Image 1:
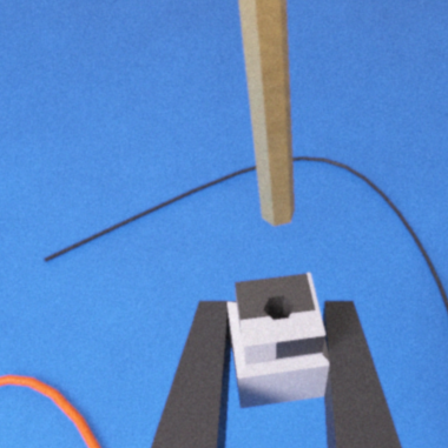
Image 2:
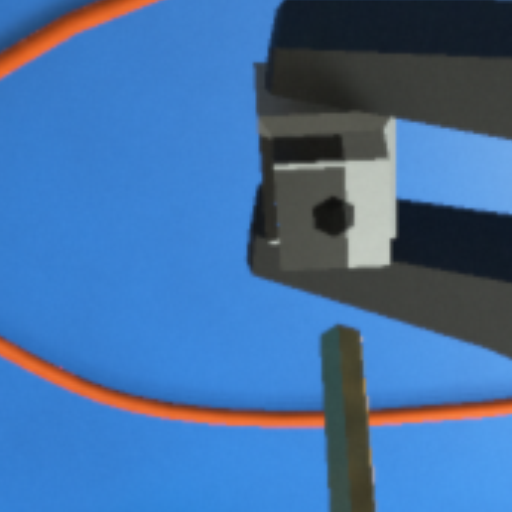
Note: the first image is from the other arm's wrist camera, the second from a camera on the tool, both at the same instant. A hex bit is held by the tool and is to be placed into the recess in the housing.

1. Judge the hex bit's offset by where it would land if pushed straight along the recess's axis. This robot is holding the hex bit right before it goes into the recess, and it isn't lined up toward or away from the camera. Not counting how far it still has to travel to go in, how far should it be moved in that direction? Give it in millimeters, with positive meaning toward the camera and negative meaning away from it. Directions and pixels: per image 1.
+1 mm
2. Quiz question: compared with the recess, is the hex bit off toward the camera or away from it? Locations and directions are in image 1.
Away from it
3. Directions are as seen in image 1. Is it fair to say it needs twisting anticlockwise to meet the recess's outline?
No
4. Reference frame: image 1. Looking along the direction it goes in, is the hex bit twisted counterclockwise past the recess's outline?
Yes.
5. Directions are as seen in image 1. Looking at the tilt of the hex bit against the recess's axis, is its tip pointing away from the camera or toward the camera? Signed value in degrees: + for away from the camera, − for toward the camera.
-0.7
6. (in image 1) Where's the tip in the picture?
(278, 215)
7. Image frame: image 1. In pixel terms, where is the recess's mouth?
(278, 307)
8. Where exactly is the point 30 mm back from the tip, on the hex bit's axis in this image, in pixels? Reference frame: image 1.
(264, 21)
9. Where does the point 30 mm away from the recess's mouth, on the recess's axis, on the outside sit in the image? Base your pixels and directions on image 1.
(284, 189)
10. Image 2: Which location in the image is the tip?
(341, 339)
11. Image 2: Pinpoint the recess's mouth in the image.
(333, 216)
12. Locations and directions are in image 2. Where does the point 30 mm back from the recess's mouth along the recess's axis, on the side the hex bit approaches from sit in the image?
(353, 370)
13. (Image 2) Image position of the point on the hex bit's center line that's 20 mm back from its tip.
(350, 472)
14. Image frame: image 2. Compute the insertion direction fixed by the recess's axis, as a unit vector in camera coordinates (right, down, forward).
[-0.10, -0.71, 0.70]
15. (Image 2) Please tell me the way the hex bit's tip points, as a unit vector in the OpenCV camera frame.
[-0.07, -0.76, 0.65]
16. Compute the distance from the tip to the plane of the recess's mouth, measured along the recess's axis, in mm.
24 mm
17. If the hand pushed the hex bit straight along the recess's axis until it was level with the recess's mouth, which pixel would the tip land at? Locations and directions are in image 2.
(326, 220)
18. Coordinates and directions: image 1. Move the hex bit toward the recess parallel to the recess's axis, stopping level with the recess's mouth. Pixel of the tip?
(275, 304)
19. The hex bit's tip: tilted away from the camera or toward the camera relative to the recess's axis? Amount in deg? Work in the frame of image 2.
Toward, 3.8 deg
